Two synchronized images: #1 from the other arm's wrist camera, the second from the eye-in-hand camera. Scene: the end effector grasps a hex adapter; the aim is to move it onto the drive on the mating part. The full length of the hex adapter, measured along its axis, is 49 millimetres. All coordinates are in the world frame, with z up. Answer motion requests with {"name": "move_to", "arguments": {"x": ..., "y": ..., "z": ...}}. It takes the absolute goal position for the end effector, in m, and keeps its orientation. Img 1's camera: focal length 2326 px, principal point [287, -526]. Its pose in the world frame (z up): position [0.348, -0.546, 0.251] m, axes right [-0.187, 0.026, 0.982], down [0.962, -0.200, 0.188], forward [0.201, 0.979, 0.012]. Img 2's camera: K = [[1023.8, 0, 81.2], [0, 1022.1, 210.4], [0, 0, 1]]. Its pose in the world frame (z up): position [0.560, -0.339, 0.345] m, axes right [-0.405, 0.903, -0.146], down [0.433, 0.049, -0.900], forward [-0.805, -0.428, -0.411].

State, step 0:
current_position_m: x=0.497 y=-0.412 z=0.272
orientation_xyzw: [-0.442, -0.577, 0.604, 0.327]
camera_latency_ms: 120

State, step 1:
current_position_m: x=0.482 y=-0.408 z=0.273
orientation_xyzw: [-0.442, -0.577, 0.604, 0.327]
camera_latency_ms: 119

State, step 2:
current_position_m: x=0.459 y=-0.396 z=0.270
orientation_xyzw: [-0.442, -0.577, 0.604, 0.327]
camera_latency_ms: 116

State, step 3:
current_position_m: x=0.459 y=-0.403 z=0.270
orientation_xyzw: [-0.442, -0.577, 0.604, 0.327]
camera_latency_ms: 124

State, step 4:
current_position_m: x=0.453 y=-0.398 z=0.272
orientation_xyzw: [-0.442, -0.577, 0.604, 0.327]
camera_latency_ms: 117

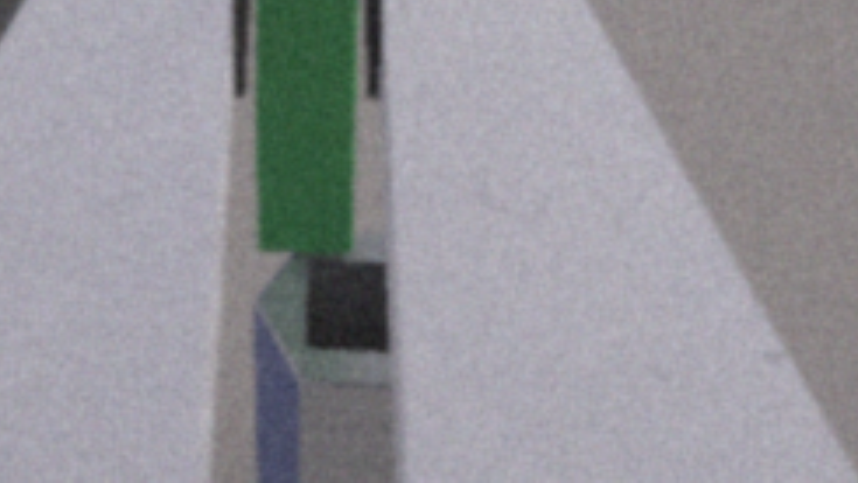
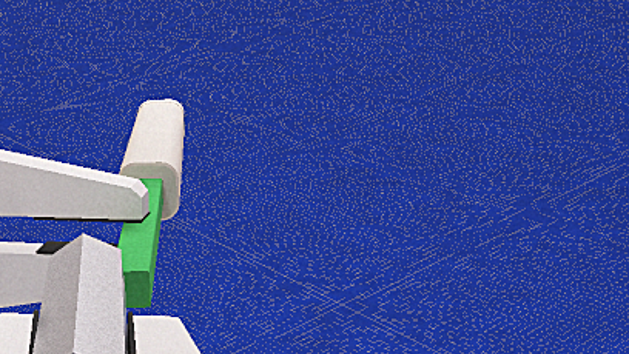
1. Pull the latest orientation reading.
[-0.442, -0.577, 0.604, 0.327]
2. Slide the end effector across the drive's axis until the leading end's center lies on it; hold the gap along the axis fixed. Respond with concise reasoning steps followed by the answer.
Now at x=0.453 y=-0.398 z=0.272
Move by x=-0.002 y=0.006 z=-0.004
x: 0.453 - 0.002 = 0.451
y: -0.398 + 0.006 = -0.392
z: 0.272 - 0.004 = 0.268
=> {"name": "move_to", "arguments": {"x": 0.451, "y": -0.392, "z": 0.268}}
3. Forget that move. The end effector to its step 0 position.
{"name": "move_to", "arguments": {"x": 0.497, "y": -0.412, "z": 0.272}}
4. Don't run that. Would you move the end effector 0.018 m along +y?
{"name": "move_to", "arguments": {"x": 0.453, "y": -0.380, "z": 0.272}}
